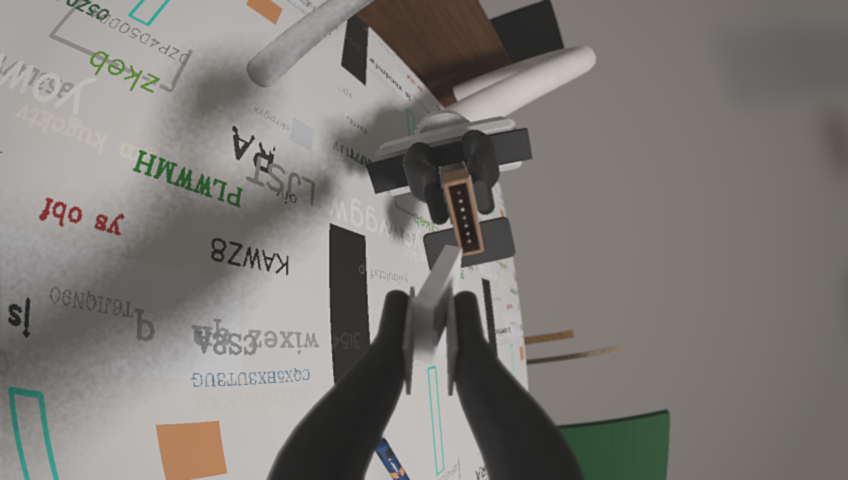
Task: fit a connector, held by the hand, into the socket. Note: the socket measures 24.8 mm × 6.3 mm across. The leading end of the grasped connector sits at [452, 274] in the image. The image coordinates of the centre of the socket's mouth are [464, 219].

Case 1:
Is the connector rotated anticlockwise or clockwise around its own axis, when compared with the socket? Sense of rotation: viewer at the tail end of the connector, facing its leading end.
Clockwise
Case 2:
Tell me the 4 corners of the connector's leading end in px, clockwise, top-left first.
[445, 244], [462, 247], [457, 301], [443, 298]
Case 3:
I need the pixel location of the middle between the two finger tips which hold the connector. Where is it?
[431, 310]
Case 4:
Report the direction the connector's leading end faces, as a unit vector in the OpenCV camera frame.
[0.35, -0.52, 0.78]
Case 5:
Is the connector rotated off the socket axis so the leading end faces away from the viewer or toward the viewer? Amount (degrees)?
Toward, 2°
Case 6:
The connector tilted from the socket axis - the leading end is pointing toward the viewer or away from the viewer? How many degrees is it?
Toward, 2°
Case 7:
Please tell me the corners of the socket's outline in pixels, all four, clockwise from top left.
[447, 186], [466, 182], [480, 249], [462, 253]
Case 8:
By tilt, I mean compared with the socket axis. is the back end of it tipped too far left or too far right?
left
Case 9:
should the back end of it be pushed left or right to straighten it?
right
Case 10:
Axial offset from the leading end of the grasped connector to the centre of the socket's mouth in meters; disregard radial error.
0.0033 m
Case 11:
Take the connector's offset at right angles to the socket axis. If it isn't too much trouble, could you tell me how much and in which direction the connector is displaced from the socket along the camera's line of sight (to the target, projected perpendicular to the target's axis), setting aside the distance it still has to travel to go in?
18.3 mm away from the camera
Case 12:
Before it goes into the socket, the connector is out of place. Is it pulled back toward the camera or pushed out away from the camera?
Pushed out
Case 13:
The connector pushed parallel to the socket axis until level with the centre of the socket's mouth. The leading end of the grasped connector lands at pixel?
[451, 269]
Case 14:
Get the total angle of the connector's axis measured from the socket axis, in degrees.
20°
